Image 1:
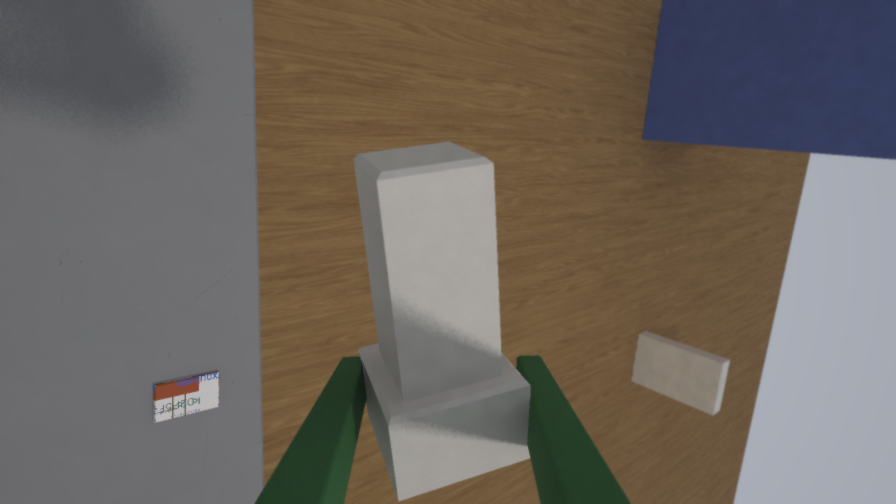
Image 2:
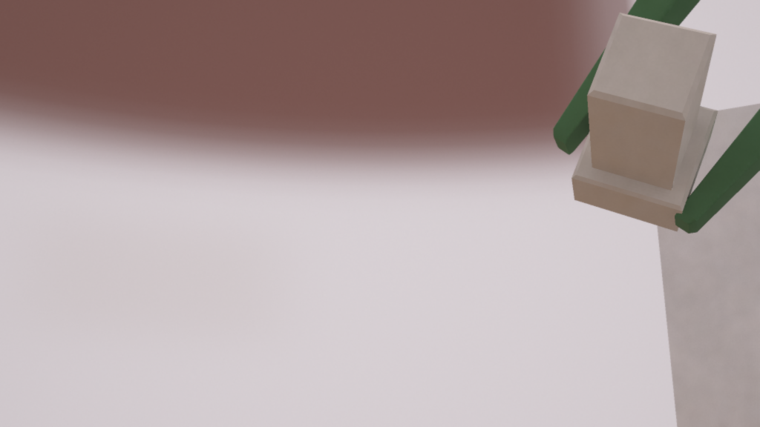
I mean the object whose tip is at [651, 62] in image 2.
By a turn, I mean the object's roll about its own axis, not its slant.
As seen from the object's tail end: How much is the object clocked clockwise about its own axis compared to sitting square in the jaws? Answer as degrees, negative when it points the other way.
19

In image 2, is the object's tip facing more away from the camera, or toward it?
Toward
